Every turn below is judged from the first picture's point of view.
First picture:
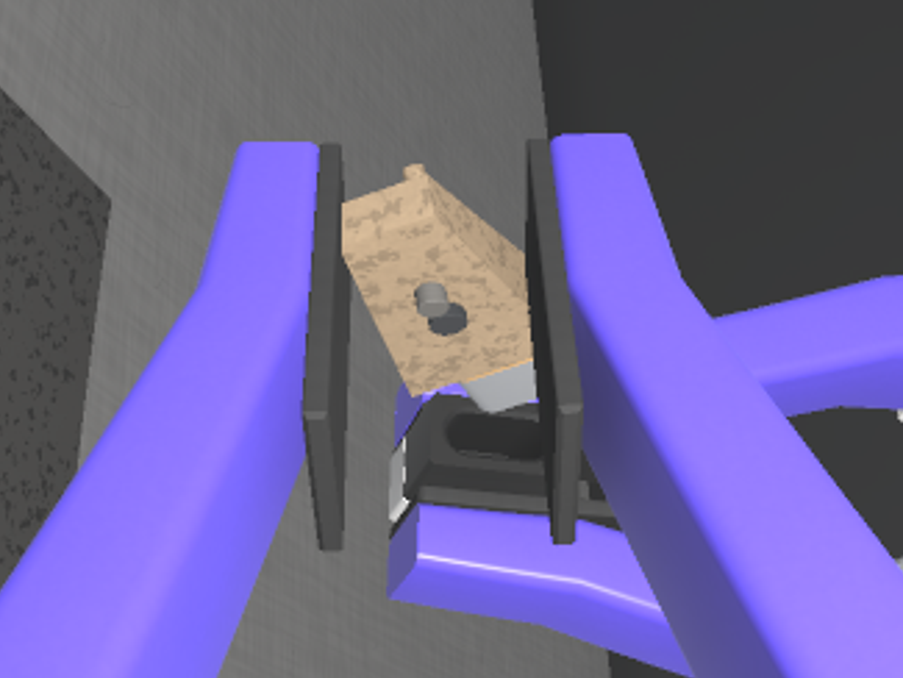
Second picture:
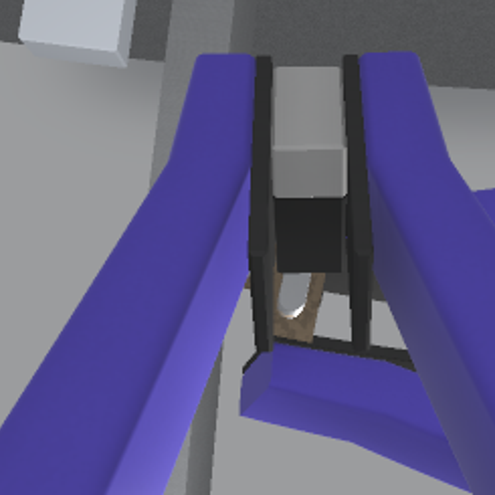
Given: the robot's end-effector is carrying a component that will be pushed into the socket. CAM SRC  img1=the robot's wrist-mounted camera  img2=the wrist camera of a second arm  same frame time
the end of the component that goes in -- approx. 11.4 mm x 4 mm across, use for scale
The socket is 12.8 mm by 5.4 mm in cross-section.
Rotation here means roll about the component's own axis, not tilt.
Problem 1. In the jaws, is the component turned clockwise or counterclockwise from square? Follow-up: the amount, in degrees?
7° counterclockwise
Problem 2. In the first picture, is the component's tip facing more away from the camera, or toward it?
away
